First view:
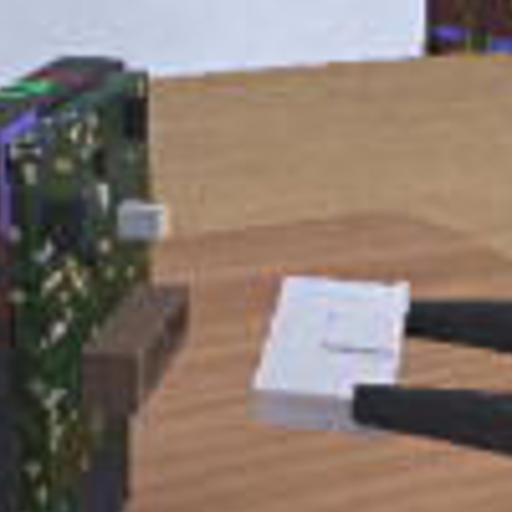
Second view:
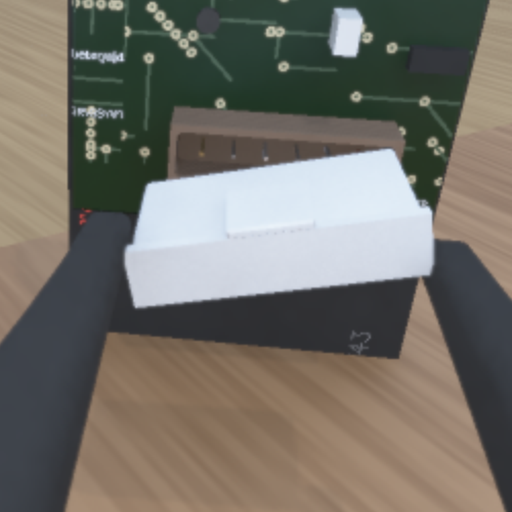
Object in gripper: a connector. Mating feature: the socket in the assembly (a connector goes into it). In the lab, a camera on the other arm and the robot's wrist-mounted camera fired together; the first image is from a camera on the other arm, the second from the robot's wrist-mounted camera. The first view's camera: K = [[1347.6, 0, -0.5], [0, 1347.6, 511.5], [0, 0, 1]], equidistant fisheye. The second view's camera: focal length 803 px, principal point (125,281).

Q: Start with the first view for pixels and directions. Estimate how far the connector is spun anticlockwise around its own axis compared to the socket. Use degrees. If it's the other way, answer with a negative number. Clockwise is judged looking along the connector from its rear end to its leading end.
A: +14
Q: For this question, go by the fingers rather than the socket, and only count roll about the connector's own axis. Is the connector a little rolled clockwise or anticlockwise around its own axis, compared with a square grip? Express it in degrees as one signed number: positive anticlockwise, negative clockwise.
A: +14
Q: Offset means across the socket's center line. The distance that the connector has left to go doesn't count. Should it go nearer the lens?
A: No
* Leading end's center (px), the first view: (269,346)
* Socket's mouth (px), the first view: (165,346)
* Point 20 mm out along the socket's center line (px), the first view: (264,356)
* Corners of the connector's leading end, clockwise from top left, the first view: (285,274), (285,310), (251,425), (251,387)
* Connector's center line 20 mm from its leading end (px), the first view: (373,356)
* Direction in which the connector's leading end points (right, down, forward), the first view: [-0.94, -0.12, 0.32]
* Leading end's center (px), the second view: (268,190)
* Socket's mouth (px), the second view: (282,163)
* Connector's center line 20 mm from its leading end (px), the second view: (273,247)
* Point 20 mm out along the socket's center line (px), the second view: (288,208)
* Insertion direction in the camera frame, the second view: [0.12, -0.50, 0.86]
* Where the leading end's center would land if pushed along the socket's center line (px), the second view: (265,143)
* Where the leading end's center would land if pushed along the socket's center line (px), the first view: (160,335)
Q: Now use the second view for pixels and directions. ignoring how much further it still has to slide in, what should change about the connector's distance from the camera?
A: make it farther
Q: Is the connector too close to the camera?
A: Yes.
